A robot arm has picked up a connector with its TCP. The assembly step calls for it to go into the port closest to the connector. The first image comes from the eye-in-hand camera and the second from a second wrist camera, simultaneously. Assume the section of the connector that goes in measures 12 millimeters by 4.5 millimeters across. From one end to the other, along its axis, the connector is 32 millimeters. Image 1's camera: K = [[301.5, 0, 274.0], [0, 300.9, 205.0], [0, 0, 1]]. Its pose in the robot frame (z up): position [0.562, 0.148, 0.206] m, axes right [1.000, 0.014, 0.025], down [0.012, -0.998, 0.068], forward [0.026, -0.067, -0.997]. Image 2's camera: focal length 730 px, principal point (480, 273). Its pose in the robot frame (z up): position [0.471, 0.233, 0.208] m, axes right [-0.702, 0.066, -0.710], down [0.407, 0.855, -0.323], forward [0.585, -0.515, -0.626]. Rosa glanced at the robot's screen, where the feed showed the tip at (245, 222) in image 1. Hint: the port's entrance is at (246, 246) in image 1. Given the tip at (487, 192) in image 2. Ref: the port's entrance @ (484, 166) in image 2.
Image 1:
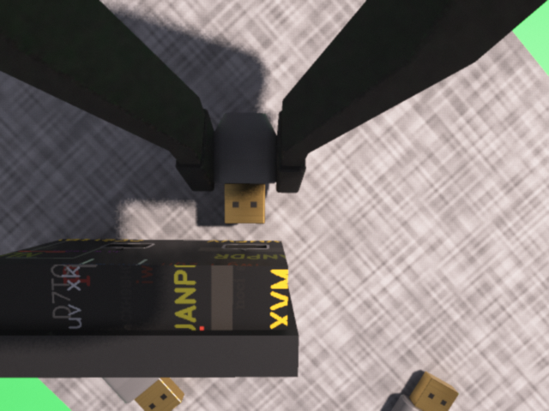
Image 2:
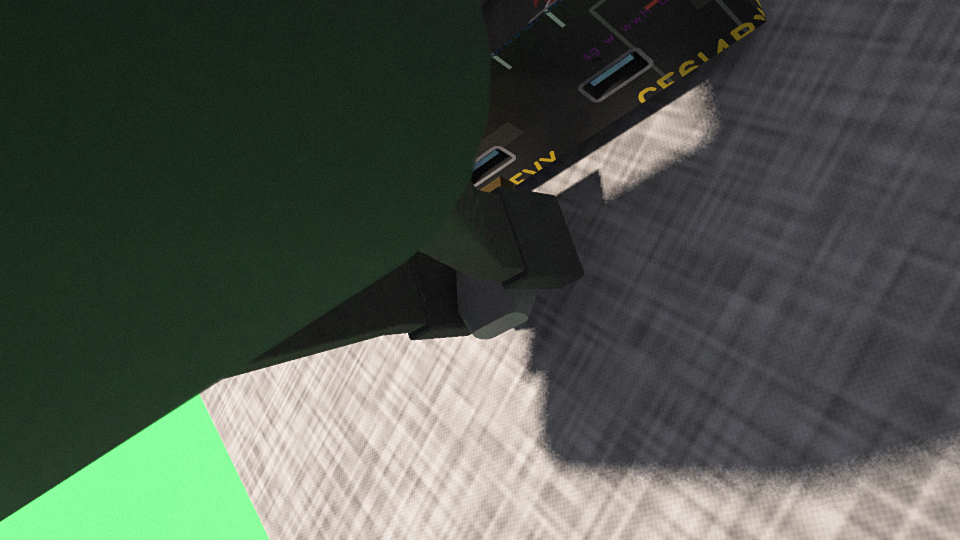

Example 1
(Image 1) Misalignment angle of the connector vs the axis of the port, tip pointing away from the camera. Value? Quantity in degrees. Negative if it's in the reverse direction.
0

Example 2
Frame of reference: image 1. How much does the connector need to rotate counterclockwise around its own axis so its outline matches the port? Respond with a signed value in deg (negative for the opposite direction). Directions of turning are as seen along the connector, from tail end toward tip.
0

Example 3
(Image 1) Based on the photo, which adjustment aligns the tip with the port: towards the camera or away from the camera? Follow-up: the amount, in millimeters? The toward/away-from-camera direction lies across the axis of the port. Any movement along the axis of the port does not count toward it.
away, 0.1 mm
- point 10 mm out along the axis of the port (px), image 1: (246, 214)
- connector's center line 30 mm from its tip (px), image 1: (245, 123)
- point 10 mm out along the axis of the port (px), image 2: (487, 203)
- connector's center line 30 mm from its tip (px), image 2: (499, 315)
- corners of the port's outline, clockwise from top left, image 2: (456, 176), (497, 147), (513, 157), (473, 185)
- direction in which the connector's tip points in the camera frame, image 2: [-0.07, -0.85, 0.52]
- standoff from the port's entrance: 7.4 mm
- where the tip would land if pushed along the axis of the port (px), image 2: (485, 166)
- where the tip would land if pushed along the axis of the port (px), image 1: (245, 246)
